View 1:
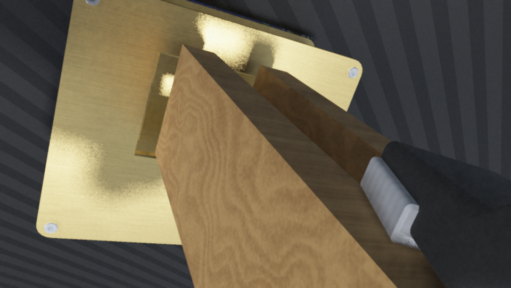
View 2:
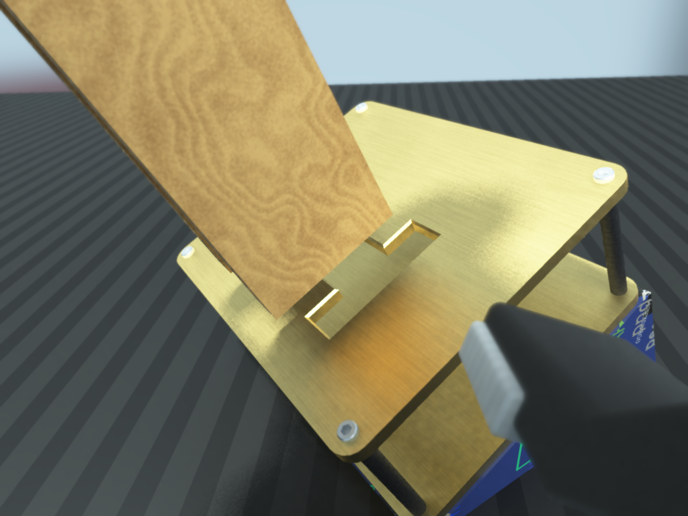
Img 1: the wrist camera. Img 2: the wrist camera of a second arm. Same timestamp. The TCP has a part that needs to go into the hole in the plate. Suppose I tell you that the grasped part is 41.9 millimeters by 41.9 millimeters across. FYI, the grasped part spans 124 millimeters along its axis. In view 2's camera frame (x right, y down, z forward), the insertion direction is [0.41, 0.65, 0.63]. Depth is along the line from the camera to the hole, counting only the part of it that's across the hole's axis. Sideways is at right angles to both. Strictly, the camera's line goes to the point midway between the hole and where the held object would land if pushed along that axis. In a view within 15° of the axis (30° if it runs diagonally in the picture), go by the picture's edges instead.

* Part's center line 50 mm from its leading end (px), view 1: (269, 173)
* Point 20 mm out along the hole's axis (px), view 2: (314, 209)
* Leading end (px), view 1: (221, 111)
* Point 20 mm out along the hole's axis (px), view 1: (210, 135)
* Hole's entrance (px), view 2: (343, 256)
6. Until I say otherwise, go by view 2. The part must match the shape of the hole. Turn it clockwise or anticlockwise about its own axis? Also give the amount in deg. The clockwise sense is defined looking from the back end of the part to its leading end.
0°
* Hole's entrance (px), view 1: (199, 116)
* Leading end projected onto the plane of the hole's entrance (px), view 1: (213, 100)
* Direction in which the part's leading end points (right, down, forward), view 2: [0.41, 0.65, 0.63]
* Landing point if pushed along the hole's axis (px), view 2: (318, 267)
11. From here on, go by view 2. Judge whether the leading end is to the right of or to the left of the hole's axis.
Left
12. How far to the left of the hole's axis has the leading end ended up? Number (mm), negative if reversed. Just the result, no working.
8.4
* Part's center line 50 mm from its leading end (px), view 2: (196, 91)
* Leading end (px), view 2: (298, 238)
